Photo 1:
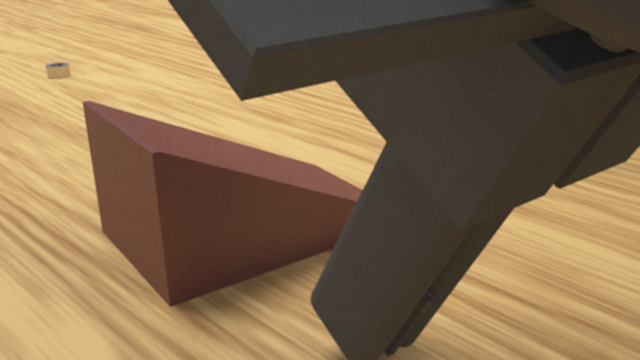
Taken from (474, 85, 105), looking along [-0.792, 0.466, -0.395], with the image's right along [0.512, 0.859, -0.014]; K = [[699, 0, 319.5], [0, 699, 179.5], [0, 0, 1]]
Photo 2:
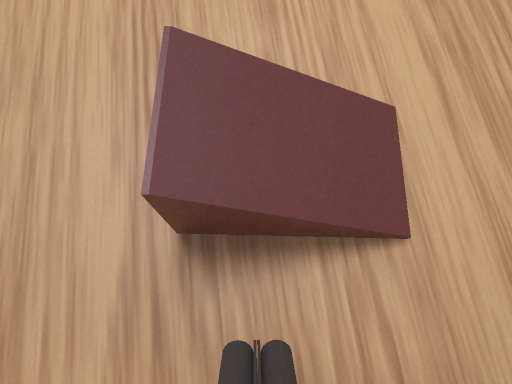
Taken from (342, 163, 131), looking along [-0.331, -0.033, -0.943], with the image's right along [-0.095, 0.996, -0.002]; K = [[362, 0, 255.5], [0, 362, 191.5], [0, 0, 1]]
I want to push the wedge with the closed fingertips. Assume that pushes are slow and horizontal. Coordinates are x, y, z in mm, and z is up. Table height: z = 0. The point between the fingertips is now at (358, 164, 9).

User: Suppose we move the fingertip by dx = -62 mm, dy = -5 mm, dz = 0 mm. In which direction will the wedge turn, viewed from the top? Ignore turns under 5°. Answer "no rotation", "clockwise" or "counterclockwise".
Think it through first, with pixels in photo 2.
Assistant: The push goes from (257, 373) to (259, 182).
In photo 2, it goes mostly up.
The center of mass is at (260, 150). Projected to the push's height, it's at (260, 157).
The push's line passes through the center of mass.
Pushing up, through the center of mass, slides it with almost no turn.
Answer: no rotation

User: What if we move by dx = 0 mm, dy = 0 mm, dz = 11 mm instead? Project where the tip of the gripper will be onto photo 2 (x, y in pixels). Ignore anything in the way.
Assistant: (257, 378)
